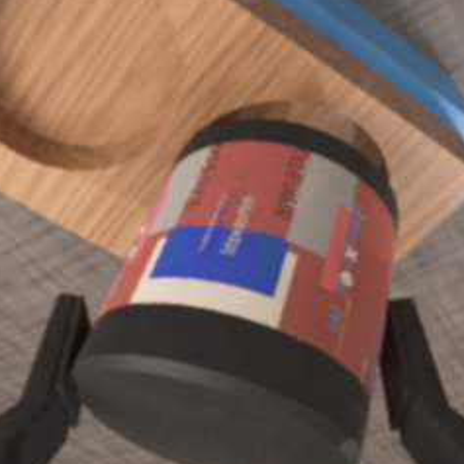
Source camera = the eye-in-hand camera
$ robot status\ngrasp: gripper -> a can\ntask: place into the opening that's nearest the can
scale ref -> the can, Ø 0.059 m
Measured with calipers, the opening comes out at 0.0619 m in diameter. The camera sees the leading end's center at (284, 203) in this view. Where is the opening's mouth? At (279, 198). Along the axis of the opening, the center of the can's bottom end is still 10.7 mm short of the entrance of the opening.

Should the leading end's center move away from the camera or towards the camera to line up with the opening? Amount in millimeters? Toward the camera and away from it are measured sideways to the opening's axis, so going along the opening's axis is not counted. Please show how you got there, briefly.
Leading end at (284, 203), opening at (279, 198)
Gap along the axis ≈ 10.7 mm
Pushed straight in, it lands at (282, 178)
Its miss has a component of 19.9 px towards the camera
Scale that way ≈ 2.91 px/mm
Offset = 19.9 / 2.91 = 6.8 mm
Final answer: Away, 6.8 mm

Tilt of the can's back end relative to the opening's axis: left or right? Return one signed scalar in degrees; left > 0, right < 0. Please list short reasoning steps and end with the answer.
Leading end at (284, 203)
50 mm back along its center line: (229, 375)
If it were straight, that would be at (297, 360)
The difference has a component of 71.4 px left
At about 5.01 px/mm, that's 71.4 / 5.01 = 14.3 mm
Its back end leans asin(14.3 / 50) = 17° that way, so its leading end points right
Final answer: 17

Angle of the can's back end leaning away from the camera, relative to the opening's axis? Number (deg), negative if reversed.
9
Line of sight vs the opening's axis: 38 degrees
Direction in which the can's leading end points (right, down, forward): [0.28, -0.61, 0.75]
